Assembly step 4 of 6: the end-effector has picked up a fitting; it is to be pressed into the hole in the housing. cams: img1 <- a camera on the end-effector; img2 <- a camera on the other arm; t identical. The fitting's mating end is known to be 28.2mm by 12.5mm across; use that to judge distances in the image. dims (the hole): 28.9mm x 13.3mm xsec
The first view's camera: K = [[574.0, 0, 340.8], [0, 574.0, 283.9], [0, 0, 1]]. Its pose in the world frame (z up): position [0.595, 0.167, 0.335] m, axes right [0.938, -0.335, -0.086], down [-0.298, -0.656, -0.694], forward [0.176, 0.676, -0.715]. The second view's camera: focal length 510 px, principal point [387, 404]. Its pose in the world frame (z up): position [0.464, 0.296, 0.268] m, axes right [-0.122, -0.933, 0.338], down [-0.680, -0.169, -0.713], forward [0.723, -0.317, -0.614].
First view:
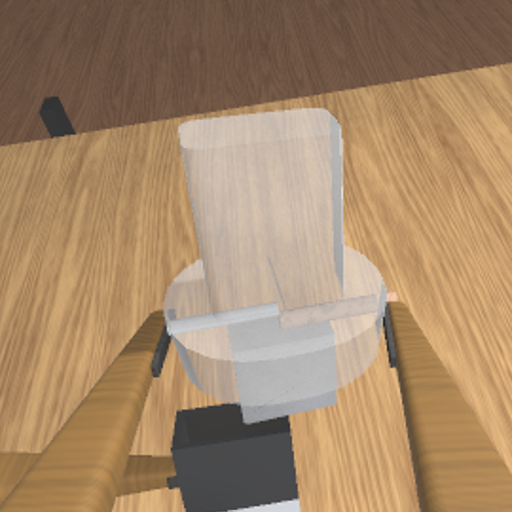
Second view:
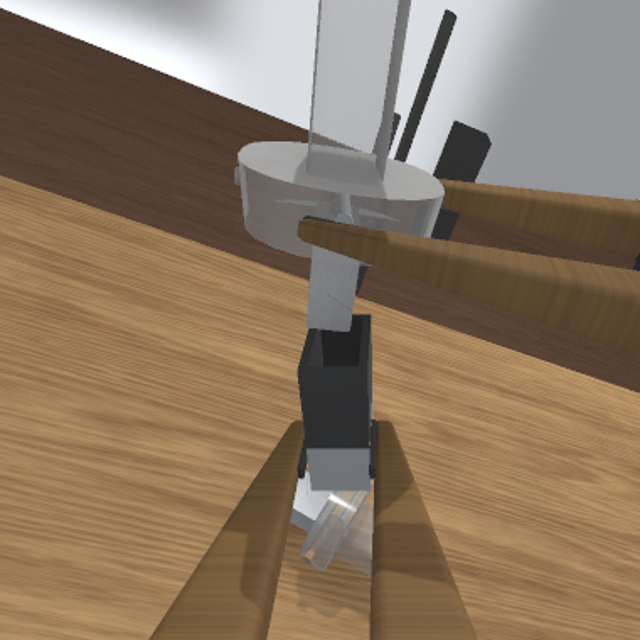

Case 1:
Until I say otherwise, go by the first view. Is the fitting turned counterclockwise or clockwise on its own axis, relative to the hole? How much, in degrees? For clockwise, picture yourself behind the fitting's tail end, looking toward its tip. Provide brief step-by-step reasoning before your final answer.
Across its tip, its midline runs from [243, 409] to [329, 391]
Matched to the hole, that would run from [243, 406] to [330, 394]
So it's rolled about 5° counterclockwise
Answer: 5° counterclockwise

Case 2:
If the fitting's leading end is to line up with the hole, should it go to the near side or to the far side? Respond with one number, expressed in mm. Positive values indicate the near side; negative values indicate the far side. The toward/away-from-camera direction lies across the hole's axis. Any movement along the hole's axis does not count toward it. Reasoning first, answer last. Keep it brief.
The first view: tip at [287, 400], hole at [231, 421]
The second view: tip at [327, 310], hole at [337, 339]
Let g be the gap along the axis, d the offset away from the first view's camera, and s the offset to the right in the first view
s ≈ 17.3 mm
In the first view it looks 2.5 mm out along the axis: 0.8 g + 0.6 d - 0.04 s = 2.5
In the second view it looks -2.4 mm across the axis (right is positive): -1.0 d + 0.06 s = -2.4
Solving: g = 1.4 mm, d = 3.4 mm
Answer: 3.4

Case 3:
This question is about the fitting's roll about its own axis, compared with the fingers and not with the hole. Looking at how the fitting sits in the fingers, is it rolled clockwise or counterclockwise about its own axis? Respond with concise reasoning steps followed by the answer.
Across its tip, its midline runs from [243, 409] to [329, 391]
Square in the fingers, that would run from [243, 402] to [331, 398]
So it's rolled about 13° counterclockwise
Answer: counterclockwise

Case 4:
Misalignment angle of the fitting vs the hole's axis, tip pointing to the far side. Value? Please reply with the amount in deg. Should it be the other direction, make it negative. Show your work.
Tip at [287, 400]
50 mm back along its center line: [273, 263]
If it were straight, that would be at [269, 249]
The difference has a component of 12.0 px to the near side
At about 1.44 px/mm, that's 12.0 / 1.44 = 8.3 mm
Its tail end leans asin(8.3 / 50) = 10° that way, so its tip points to the far side
Answer: 10
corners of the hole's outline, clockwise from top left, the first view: [183, 414], [278, 400], [281, 427], [180, 443]
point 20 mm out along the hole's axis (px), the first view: [221, 364]
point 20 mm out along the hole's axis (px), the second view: [333, 271]
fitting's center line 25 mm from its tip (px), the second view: [337, 228]
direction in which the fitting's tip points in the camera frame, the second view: [-0.17, 0.81, 0.56]
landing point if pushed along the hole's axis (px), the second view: [328, 313]
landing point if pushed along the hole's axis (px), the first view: [287, 403]

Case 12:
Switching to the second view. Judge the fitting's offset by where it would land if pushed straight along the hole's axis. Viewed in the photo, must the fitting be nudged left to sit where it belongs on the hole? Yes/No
No

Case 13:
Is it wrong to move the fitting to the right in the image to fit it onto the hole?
No
